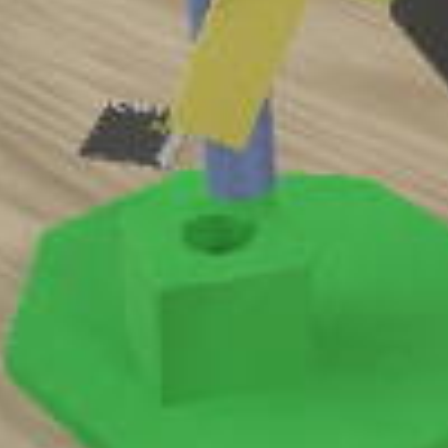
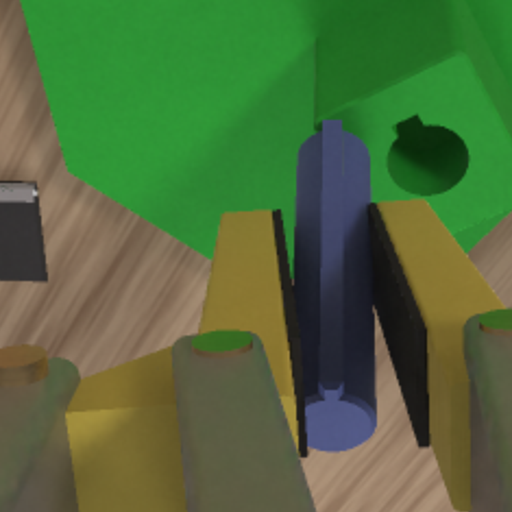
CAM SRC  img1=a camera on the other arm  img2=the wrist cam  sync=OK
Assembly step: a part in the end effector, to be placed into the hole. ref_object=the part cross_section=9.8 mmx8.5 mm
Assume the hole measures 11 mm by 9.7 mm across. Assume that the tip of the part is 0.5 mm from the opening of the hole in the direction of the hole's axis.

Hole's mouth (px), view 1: [216, 234]
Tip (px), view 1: [237, 188]
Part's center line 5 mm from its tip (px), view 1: [234, 157]
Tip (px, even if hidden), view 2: [333, 157]
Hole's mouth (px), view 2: [427, 161]
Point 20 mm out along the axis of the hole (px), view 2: [439, 261]
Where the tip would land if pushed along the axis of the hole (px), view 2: [333, 154]
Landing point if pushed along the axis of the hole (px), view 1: [237, 191]
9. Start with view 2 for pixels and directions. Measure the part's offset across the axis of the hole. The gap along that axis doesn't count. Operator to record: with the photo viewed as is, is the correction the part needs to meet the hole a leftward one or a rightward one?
Rightward
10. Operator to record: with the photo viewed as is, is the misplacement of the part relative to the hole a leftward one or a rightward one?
Leftward
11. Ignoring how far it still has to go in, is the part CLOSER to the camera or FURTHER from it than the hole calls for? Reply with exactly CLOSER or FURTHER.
CLOSER
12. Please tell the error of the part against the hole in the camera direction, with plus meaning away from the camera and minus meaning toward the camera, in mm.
-1.8 mm
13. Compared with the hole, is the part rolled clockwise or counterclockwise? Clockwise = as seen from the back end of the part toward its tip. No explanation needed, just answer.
Clockwise
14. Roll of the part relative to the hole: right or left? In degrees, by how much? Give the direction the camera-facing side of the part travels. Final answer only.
Right, 28 degrees
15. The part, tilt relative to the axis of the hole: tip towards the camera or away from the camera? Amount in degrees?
Towards, 5 degrees
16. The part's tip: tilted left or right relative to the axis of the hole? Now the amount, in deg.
Right, 1 degree
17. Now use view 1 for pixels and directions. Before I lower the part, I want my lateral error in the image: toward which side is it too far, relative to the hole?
The right.
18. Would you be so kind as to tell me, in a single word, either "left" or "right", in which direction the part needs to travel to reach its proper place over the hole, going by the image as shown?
left
